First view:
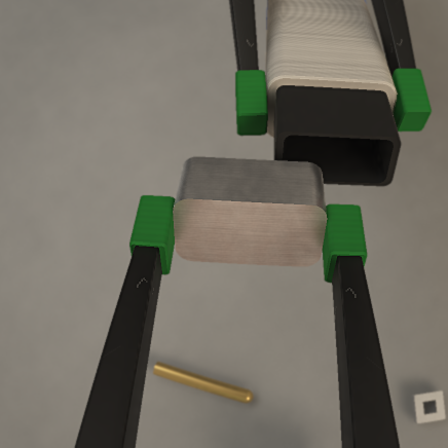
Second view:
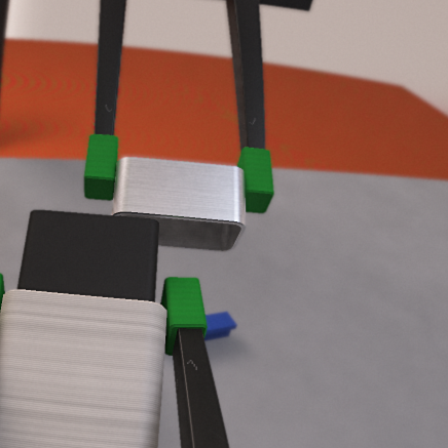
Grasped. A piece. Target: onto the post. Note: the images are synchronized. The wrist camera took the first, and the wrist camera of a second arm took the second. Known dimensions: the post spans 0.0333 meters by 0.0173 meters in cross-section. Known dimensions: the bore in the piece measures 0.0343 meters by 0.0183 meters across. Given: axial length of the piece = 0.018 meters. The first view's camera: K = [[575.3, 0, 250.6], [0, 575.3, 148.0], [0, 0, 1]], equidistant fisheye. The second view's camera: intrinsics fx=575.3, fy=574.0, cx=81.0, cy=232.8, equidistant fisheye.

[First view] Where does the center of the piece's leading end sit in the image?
(251, 190)

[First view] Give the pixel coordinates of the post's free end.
(336, 160)

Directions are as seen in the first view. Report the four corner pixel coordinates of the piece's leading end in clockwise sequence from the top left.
(181, 155), (324, 162), (315, 222), (184, 215)

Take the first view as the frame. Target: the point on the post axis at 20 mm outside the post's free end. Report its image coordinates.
(343, 212)

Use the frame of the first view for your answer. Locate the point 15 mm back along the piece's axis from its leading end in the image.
(249, 227)

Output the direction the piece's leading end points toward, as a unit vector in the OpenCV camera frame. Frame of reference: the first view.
[0.03, -0.56, 0.83]

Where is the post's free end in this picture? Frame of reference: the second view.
(94, 230)

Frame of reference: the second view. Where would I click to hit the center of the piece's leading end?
(176, 233)

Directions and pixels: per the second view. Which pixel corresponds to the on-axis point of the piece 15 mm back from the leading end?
(178, 187)

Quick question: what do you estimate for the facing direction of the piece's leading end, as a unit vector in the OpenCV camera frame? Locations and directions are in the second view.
[-0.11, 0.90, -0.41]

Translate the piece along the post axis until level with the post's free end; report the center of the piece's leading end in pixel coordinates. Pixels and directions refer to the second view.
(175, 250)

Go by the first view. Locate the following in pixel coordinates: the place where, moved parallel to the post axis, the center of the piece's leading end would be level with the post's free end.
(252, 177)

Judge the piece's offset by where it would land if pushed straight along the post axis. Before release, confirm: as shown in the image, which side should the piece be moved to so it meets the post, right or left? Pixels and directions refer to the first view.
Right

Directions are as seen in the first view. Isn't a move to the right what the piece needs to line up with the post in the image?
Yes

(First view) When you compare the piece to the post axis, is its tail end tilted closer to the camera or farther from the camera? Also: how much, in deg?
closer, 3°

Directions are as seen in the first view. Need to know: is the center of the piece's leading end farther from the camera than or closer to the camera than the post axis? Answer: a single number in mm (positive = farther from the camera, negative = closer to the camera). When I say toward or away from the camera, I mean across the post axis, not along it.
+5

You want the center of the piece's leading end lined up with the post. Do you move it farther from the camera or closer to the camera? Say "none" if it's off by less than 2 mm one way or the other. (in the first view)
closer
